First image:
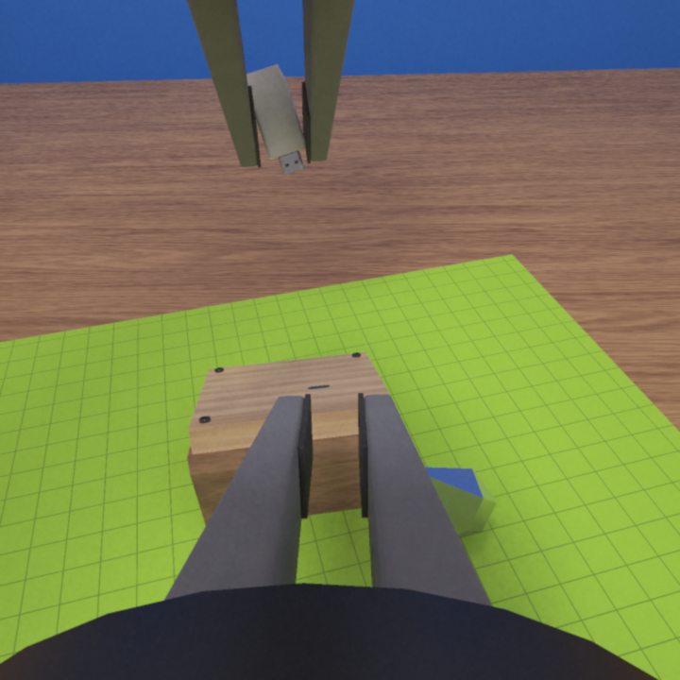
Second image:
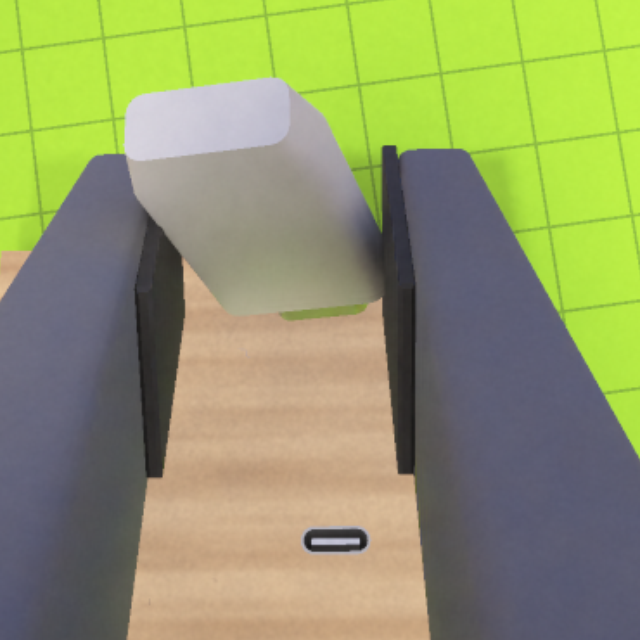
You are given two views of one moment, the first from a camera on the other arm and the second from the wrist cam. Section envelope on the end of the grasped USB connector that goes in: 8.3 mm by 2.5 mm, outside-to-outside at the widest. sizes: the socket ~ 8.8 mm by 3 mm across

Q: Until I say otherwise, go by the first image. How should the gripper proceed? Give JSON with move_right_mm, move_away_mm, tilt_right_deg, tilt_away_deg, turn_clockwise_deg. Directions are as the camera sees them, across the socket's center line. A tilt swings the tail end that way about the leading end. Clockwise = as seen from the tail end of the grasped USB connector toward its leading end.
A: {"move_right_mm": 1.4, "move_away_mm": 0.4, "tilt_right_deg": 13, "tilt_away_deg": 1, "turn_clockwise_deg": 0}
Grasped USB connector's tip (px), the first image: (294, 172)
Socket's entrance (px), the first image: (318, 387)
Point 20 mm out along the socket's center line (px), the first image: (314, 340)
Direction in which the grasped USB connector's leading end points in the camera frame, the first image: [0.30, 0.91, 0.29]
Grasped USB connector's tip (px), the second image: (323, 305)
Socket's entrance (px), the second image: (335, 540)
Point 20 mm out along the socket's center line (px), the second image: (336, 500)
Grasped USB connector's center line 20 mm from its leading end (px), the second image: (266, 214)
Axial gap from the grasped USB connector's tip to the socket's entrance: 85.8 mm
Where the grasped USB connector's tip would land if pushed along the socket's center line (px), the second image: (325, 542)
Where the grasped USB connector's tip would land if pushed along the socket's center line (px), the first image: (315, 387)
